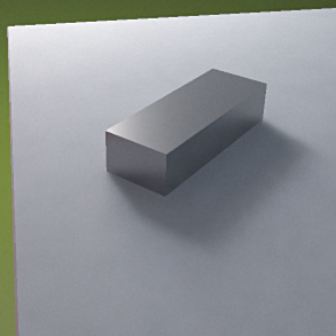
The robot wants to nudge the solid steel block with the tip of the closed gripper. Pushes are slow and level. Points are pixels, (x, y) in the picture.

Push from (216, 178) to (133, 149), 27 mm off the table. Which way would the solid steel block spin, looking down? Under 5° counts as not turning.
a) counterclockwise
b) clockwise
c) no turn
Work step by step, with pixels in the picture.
In the picture, it goes mostly left.
The center of mass is at (191, 124). Projected to the push's height, it's at (192, 118).
The push's line passes below the center of mass.
Pushing left, below the center of mass, turns it clockwise.
Answer: b
